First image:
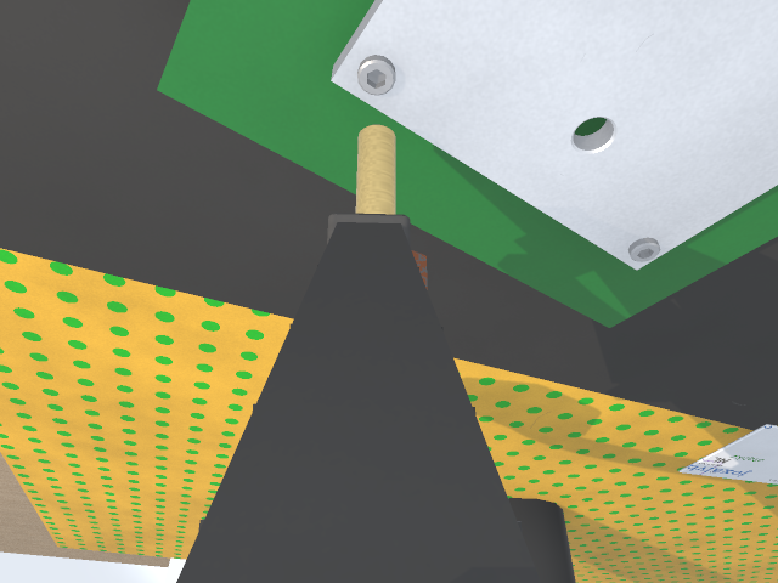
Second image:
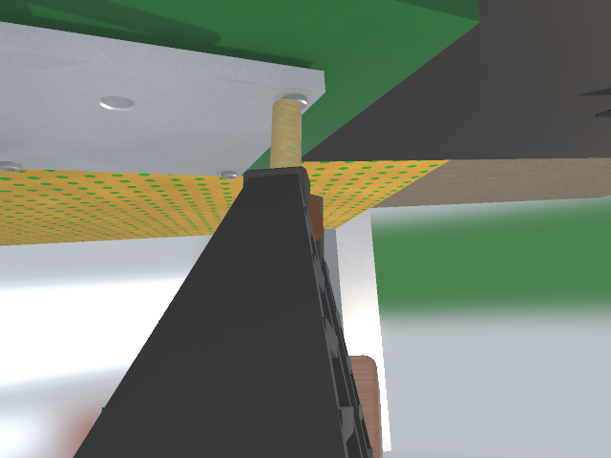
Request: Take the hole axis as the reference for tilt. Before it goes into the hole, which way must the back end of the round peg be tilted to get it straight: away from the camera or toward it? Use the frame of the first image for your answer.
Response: The back end must be tilted 15.9° toward the camera.
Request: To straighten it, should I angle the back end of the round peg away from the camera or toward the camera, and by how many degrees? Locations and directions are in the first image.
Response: Toward the camera, 15.9 degrees
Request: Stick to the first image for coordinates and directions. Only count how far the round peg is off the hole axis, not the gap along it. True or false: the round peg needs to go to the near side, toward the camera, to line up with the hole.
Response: False
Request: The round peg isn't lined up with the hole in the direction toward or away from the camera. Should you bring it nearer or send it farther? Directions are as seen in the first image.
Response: Farther
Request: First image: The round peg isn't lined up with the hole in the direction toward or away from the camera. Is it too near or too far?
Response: Too near
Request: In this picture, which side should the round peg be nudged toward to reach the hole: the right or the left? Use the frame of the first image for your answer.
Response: It should be nudged toward the right.
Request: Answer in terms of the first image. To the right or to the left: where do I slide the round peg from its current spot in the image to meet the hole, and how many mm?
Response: To the right, 36.2 mm
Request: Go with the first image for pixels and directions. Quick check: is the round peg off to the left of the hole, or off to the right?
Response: It's off to the left.
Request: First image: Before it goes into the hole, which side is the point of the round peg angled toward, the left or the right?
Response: It's angled toward the right.
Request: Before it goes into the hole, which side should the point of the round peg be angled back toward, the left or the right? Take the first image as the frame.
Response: It should be angled back toward the left.
